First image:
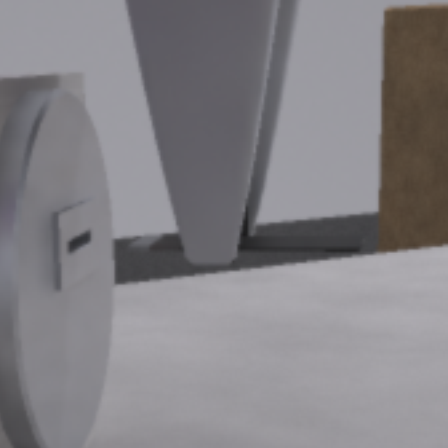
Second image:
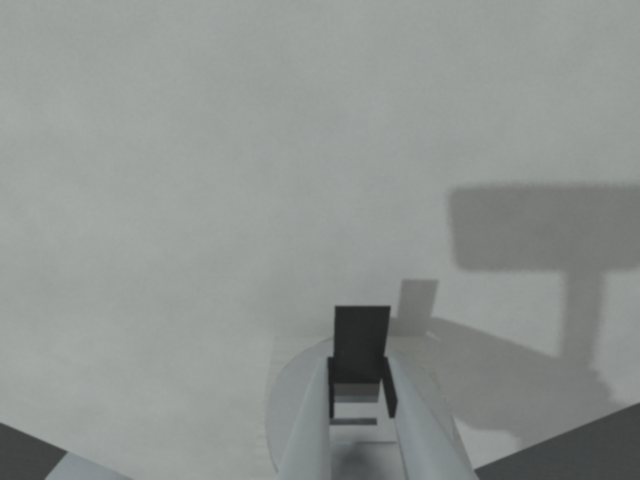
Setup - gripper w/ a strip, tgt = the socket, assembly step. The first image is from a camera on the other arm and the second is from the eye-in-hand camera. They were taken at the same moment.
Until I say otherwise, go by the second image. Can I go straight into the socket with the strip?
Yes. It's lined up and straight, so guide it straight in.
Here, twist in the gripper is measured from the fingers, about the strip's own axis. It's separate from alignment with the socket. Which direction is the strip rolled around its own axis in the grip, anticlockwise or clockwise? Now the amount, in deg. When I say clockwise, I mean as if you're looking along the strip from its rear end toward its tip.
0 degrees
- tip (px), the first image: (137, 242)
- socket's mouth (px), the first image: (80, 242)
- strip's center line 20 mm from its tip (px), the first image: (240, 243)
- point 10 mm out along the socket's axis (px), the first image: (130, 242)
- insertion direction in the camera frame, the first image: [-0.98, -0.04, 0.22]
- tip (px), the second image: (354, 401)
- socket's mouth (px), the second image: (353, 421)
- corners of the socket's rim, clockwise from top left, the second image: (329, 418), (376, 418), (377, 424), (329, 424)
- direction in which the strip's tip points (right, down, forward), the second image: [0.00, 0.88, 0.47]
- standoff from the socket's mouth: 11.2 mm
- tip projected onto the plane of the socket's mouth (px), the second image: (353, 421)
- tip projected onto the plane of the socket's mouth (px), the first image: (80, 242)
